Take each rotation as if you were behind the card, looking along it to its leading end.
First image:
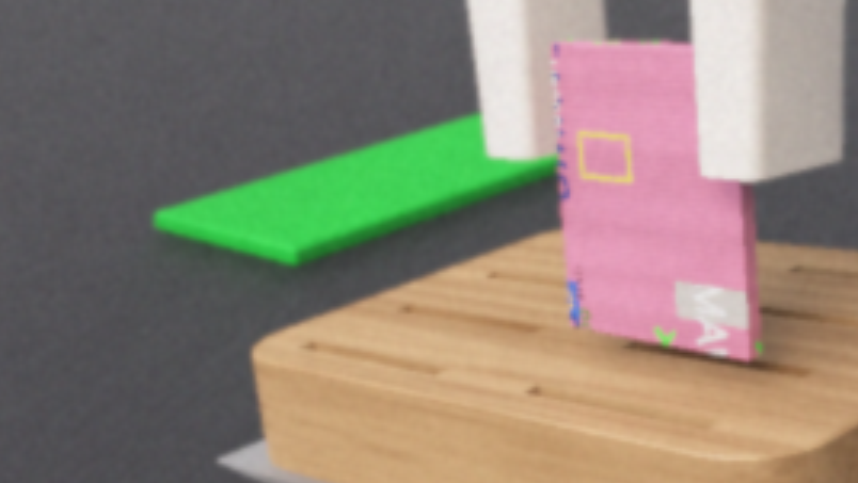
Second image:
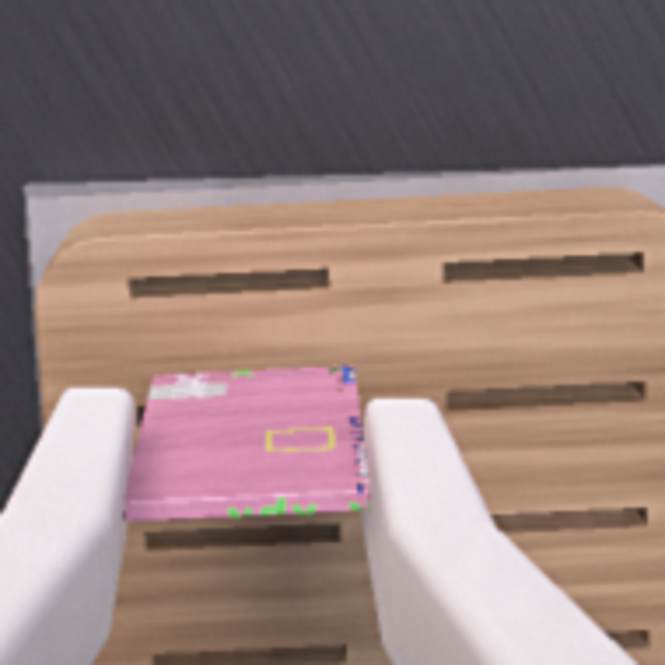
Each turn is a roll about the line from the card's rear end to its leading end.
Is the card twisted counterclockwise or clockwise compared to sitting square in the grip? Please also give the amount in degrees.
Counterclockwise, 6°
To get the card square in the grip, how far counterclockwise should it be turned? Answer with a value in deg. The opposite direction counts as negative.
-6
